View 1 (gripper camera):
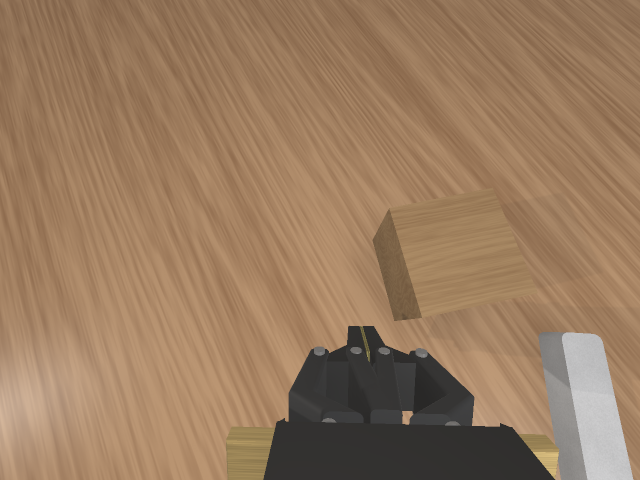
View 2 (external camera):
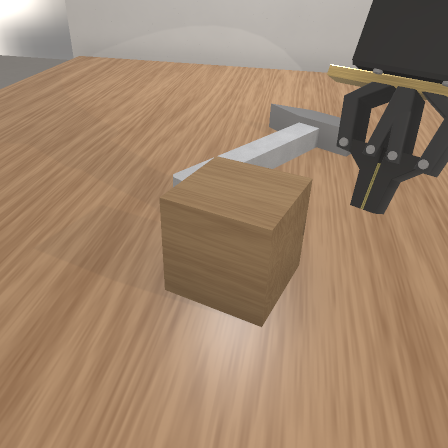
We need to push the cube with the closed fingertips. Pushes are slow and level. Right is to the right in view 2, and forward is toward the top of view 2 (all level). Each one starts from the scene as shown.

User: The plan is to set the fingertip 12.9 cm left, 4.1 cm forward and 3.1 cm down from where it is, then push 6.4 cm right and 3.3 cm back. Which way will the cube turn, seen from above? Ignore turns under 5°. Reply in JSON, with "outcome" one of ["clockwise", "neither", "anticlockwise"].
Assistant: {"outcome": "clockwise"}

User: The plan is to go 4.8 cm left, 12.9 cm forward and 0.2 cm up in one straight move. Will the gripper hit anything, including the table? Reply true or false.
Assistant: false

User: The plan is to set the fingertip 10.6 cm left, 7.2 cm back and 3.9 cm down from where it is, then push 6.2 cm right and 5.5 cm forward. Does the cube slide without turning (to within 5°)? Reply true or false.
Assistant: false
